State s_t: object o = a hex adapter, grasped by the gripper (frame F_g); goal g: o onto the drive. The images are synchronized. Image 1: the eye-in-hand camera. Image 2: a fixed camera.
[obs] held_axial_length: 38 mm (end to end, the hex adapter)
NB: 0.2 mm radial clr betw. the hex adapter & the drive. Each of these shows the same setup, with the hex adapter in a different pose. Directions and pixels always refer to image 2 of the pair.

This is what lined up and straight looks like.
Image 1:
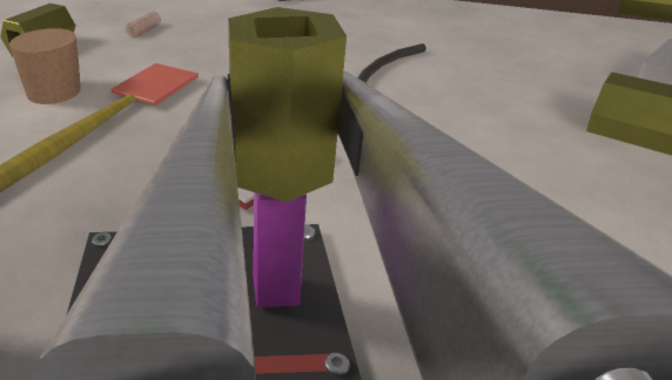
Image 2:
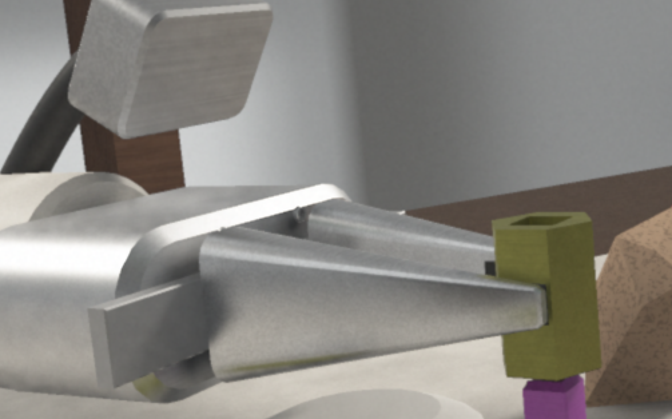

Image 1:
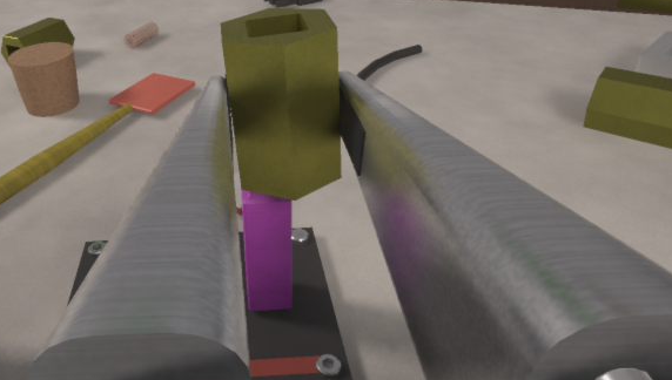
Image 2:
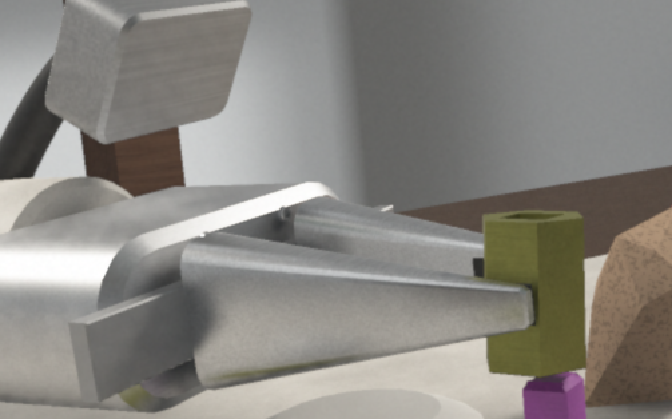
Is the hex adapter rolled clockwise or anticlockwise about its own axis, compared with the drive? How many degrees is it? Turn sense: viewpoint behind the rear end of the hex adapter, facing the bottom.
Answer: 0°
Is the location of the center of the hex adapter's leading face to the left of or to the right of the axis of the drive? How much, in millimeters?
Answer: left, 4 mm
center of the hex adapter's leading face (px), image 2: (535, 364)
